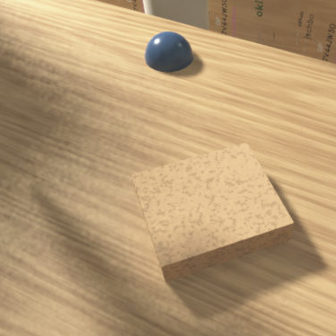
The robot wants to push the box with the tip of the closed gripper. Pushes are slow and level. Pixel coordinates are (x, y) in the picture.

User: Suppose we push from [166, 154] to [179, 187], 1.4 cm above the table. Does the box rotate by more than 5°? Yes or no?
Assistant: Yes
